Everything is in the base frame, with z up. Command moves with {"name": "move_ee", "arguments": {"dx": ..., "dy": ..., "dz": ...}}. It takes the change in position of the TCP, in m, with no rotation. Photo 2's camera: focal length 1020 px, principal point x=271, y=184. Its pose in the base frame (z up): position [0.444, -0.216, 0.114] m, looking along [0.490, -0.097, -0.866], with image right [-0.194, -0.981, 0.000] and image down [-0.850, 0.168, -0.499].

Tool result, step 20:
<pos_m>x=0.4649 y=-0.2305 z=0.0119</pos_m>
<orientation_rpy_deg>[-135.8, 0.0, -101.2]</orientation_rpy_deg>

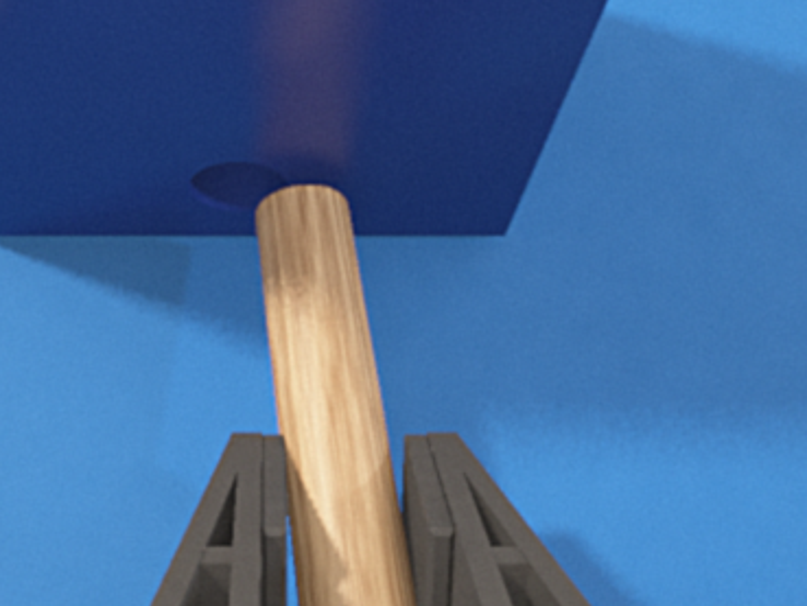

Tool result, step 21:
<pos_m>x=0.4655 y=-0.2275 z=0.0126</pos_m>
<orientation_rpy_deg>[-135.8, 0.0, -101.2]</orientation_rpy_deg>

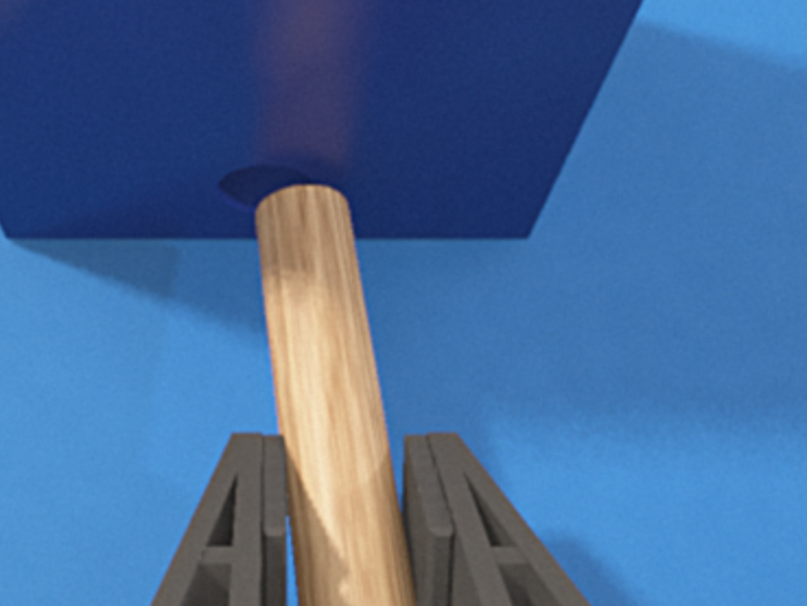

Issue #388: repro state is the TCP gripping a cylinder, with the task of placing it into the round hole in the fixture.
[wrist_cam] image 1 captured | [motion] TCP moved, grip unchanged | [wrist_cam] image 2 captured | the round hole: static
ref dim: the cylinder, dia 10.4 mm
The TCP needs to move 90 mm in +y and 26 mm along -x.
{"name": "move_ee", "arguments": {"dx": -0.0260, "dy": 0.0900, "dz": 0.0000}}
